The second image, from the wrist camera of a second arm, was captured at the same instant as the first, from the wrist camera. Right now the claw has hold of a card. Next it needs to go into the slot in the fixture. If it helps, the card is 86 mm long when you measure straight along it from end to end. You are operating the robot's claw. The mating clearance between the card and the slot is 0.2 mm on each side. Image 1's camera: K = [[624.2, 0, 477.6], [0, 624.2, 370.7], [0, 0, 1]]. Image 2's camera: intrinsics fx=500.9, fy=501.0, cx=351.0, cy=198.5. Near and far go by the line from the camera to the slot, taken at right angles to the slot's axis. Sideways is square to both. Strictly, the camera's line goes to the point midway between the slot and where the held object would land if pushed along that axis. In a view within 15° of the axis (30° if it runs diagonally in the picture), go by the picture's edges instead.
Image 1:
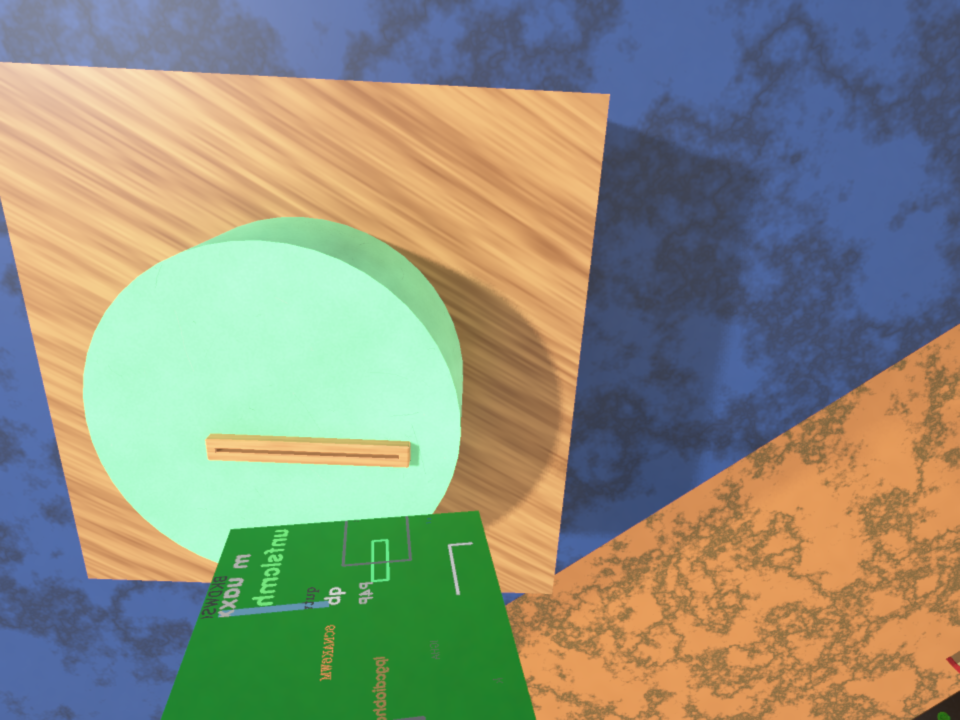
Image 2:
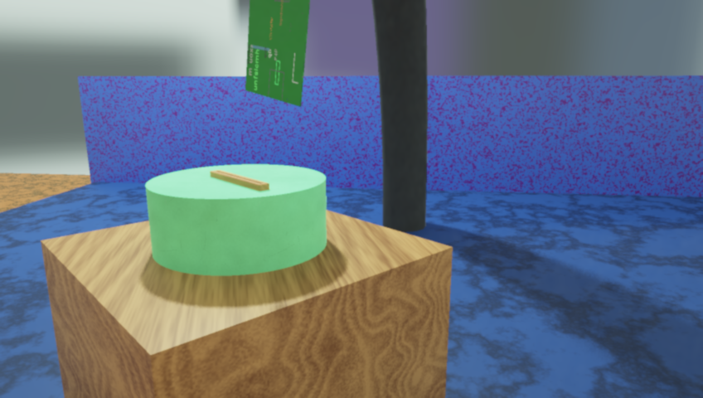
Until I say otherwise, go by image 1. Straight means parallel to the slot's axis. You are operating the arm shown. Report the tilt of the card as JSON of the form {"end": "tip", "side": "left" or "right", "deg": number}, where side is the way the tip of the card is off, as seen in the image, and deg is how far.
{"end": "tip", "side": "left", "deg": 7}
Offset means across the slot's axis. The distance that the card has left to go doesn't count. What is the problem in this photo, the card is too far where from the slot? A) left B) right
B
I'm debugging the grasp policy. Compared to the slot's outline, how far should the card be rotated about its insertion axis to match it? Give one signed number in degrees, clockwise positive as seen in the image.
2°
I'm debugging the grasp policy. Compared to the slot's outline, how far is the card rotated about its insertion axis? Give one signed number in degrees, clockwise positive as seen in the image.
-2°
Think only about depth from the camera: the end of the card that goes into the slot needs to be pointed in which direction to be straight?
Toward the camera
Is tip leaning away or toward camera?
away
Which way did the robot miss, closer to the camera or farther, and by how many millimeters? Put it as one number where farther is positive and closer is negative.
-19 mm
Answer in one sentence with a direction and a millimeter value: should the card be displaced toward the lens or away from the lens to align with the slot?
It should be displaced 19 mm away from the lens.
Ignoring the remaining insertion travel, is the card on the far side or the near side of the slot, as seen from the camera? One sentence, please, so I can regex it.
It is on the near side.
